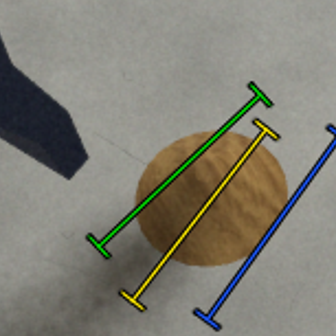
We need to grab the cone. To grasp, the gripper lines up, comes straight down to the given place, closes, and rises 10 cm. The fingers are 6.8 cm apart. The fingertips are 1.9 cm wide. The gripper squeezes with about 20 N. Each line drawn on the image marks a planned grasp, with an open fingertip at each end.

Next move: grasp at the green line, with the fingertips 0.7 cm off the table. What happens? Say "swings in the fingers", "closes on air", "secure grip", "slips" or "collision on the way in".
slips
